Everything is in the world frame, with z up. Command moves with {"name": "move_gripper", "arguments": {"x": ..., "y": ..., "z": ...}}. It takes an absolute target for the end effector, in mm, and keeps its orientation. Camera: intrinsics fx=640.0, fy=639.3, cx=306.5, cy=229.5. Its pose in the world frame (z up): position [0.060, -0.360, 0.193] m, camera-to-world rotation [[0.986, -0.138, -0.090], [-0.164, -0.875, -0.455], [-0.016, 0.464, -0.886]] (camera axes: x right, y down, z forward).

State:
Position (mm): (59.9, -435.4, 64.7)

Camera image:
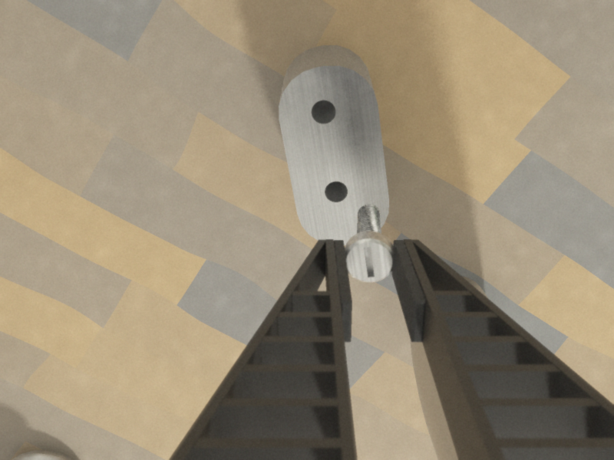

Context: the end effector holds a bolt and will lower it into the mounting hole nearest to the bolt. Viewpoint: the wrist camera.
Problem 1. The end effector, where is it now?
(59.9, -435.4, 64.7)

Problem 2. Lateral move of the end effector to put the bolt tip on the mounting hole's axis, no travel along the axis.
{"name": "move_gripper", "arguments": {"x": 51.7, "y": -436.8, "z": 64.7}}

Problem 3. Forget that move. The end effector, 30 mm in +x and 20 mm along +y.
{"name": "move_gripper", "arguments": {"x": 89.9, "y": -415.4, "z": 64.7}}
